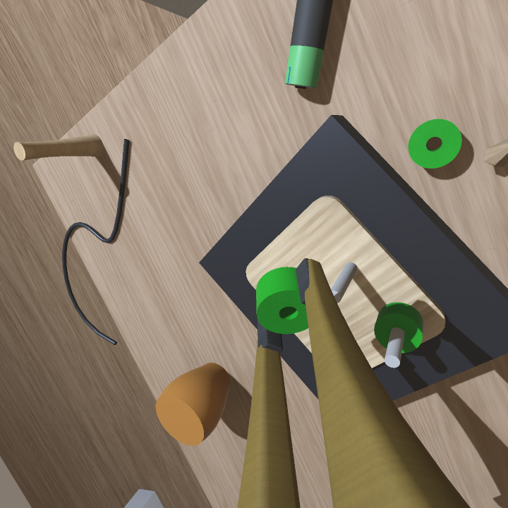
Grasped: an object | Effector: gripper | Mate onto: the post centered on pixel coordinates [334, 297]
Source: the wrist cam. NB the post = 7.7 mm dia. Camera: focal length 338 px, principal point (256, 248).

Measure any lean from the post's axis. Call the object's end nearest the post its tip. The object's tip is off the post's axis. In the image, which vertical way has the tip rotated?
Up
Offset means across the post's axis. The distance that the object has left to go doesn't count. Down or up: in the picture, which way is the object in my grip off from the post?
up
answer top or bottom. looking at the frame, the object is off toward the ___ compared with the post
top
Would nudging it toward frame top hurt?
Yes
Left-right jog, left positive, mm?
-15.2 mm
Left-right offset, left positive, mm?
15.2 mm
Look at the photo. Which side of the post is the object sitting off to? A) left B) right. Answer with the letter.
A
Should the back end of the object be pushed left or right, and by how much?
Left, 26.7°
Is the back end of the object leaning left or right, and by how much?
Right, 26.7°
